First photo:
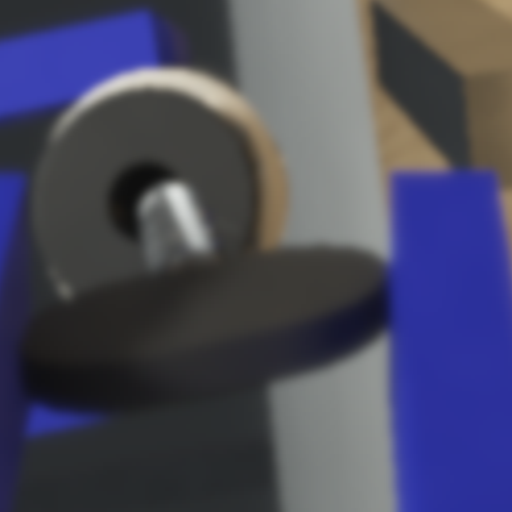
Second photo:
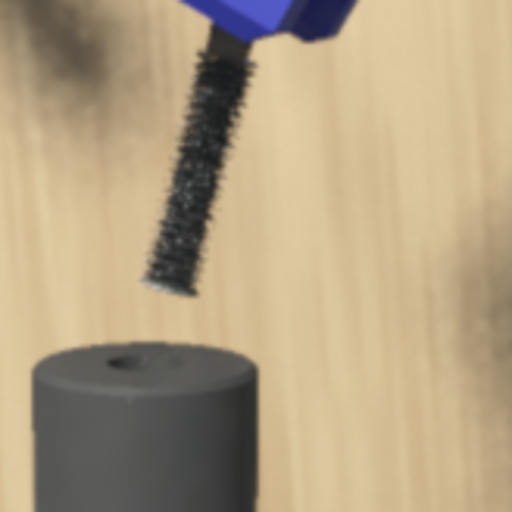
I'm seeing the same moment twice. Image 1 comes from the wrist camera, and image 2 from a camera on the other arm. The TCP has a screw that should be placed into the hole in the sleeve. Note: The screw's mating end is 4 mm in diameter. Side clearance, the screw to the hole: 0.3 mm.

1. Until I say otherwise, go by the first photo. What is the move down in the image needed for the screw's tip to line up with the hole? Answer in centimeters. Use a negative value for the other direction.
-0.1
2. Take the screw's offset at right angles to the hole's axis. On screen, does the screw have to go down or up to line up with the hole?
Up
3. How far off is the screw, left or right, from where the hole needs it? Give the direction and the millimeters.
2 mm right
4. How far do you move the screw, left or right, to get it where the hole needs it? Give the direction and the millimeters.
2 mm left
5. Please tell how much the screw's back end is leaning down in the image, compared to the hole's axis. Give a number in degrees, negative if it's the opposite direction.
13
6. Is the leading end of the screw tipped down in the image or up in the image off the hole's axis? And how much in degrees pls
13° up
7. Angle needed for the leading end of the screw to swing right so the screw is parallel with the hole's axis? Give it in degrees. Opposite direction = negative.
8
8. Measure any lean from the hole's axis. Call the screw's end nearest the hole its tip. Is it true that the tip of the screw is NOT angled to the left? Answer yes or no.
no
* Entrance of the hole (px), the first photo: [145, 201]
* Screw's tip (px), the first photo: [174, 218]
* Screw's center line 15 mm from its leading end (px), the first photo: [197, 292]
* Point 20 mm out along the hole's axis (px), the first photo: [113, 205]
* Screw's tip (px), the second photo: [167, 290]
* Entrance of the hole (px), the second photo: [145, 362]
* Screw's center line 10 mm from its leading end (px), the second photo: [208, 131]
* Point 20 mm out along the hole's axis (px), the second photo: [144, 25]
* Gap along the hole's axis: 0.4 cm
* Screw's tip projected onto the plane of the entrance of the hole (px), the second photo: [167, 356]
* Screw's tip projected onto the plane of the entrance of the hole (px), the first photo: [178, 217]
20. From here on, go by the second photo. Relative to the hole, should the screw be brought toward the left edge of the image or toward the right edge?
It should be brought toward the left edge.
